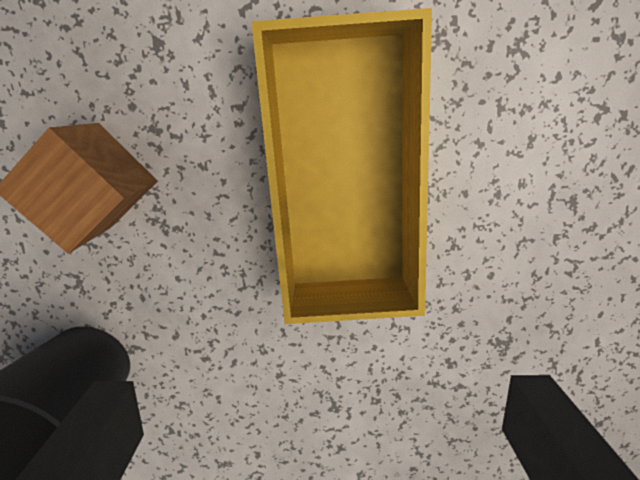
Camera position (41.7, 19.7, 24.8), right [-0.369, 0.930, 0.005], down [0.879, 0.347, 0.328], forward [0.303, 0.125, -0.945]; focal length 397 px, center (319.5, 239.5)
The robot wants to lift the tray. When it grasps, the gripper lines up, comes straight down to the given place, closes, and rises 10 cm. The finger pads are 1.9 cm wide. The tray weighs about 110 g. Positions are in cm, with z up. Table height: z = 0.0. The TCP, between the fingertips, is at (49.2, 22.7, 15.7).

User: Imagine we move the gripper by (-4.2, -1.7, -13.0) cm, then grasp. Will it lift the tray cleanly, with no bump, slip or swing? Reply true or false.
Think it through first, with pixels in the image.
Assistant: Open fingertips: (227, 171) and (412, 168)
Their height above the table: 2.7 cm
Way in: a finger hits the tray at (422, 191).
Answer: false

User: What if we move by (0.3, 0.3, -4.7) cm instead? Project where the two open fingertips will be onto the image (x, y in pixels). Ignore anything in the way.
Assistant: (197, 328) and (456, 324)

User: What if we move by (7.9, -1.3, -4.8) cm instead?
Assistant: (116, 452) and (343, 448)

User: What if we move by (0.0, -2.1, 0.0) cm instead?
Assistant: (65, 383) and (438, 377)

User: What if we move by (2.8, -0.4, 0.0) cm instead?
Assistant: (107, 472) and (446, 467)

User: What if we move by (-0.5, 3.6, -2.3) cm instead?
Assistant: (275, 378) and (574, 374)
